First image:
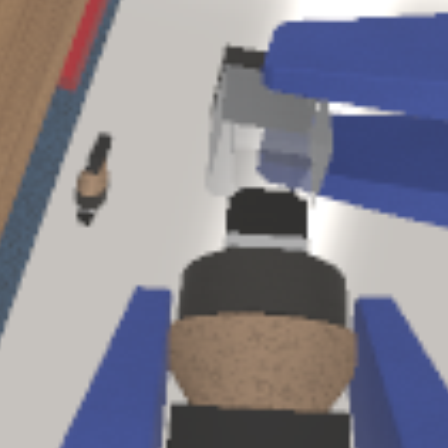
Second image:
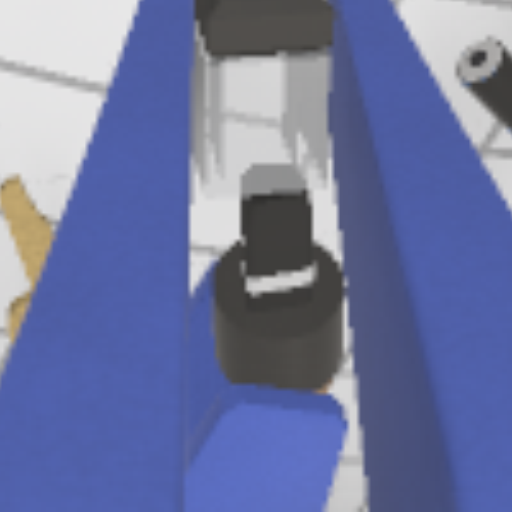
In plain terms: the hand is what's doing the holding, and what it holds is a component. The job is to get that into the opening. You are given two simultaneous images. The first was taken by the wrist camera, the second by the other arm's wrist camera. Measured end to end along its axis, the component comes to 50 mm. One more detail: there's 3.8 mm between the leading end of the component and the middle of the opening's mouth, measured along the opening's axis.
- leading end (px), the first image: [266, 201]
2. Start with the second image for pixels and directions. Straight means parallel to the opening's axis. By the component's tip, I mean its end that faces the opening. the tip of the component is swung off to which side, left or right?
left
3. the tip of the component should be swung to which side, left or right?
right
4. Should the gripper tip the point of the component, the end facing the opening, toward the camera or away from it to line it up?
Away from it
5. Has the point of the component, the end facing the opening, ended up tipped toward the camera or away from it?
Toward the camera
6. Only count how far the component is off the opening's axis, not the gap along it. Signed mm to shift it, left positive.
2.7 mm
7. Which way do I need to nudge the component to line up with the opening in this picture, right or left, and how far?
Left, 2.7 mm
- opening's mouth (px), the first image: [268, 171]
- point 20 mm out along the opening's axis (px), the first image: [270, 267]
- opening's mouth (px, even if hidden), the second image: [252, 156]
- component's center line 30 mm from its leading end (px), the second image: [278, 360]
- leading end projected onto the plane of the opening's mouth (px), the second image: [276, 154]
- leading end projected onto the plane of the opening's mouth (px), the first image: [266, 184]
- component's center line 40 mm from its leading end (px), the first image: [258, 427]
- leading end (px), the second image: [275, 181]
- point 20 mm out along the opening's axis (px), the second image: [248, 286]
